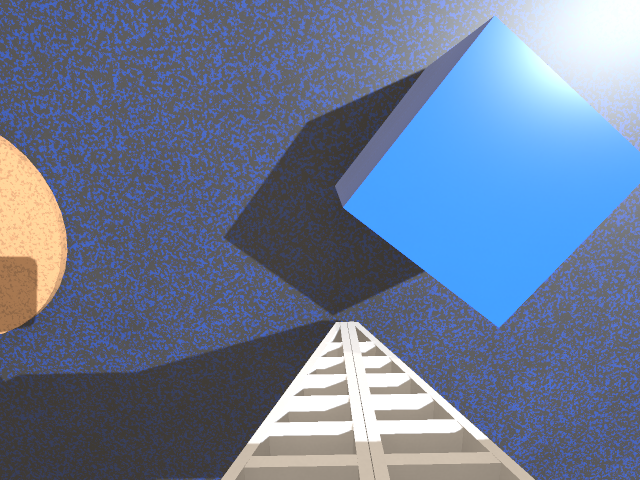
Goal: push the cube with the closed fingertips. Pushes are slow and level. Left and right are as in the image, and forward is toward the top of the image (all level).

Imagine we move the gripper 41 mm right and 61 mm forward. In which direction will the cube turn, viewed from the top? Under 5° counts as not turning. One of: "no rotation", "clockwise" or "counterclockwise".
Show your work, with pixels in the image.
The push goes from (347, 337) to (448, 202).
In the image, it goes mostly up.
The center of mass is at (457, 178). Projected to the push's height, it's at (438, 174).
The push's line passes right of the center of mass.
Pushing up, right of the center of mass, turns it counterclockwise.
Answer: counterclockwise

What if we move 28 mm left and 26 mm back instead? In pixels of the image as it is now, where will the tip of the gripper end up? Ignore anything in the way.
(286, 387)

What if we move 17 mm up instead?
(350, 358)

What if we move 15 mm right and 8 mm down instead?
(377, 328)

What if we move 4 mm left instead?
(338, 337)
